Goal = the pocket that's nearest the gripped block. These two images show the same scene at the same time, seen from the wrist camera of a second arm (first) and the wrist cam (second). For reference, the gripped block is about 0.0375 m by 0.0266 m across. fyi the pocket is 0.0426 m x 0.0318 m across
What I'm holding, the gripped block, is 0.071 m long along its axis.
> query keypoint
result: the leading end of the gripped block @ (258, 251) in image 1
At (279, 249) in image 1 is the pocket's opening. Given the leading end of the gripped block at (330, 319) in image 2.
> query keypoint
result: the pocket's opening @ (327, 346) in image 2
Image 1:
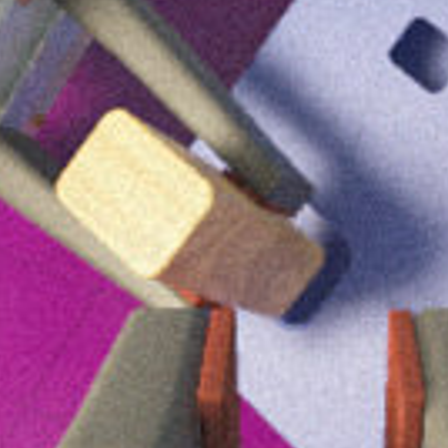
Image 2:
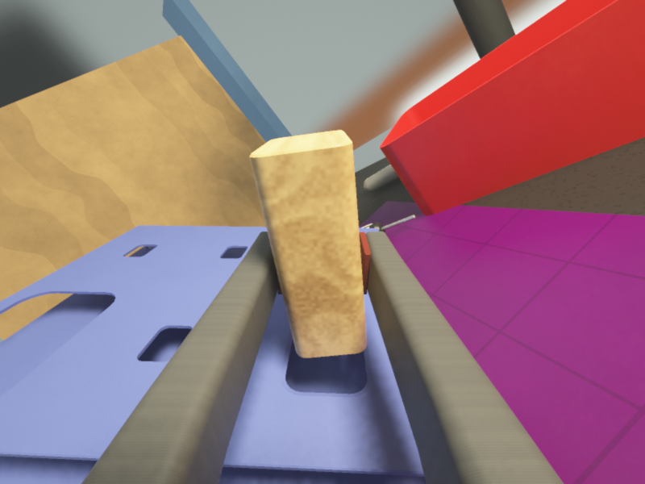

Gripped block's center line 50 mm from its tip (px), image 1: (175, 212)
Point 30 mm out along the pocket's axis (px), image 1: (232, 241)
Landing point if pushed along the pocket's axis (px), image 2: (330, 345)

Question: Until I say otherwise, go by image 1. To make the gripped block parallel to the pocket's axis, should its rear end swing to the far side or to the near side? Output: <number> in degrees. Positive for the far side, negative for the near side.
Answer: 1.3
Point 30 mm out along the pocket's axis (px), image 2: (327, 288)
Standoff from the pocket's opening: 14.0 mm
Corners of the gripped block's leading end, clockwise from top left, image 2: (302, 295), (355, 290), (367, 352), (296, 358)

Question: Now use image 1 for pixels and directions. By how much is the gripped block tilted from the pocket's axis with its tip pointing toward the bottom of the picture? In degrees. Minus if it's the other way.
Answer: 7.3

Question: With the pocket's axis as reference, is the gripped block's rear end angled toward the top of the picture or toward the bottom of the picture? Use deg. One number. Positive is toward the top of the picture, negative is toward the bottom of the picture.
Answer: 7.3

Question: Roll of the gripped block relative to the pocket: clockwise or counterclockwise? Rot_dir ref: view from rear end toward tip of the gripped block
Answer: Counterclockwise

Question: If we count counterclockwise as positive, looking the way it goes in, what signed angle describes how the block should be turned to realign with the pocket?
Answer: -2.4°
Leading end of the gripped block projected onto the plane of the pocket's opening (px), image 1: (279, 255)
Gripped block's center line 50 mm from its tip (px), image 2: (313, 206)
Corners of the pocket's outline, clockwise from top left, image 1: (262, 165), (360, 253), (296, 335), (203, 246)
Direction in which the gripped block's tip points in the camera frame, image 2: [0.13, 0.89, 0.45]

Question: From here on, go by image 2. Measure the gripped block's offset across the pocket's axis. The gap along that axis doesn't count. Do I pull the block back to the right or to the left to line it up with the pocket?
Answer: left

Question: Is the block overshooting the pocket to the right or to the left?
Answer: right
